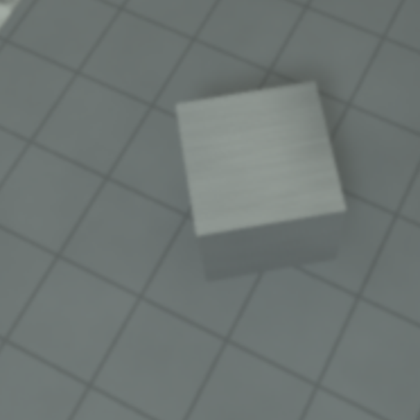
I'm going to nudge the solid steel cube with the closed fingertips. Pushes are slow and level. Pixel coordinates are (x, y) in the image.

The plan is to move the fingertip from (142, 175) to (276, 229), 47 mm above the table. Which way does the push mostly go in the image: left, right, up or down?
right

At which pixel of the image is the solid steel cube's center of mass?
(259, 184)

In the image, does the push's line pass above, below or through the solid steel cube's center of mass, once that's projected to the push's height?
Below it

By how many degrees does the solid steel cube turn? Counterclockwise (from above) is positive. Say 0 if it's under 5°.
45
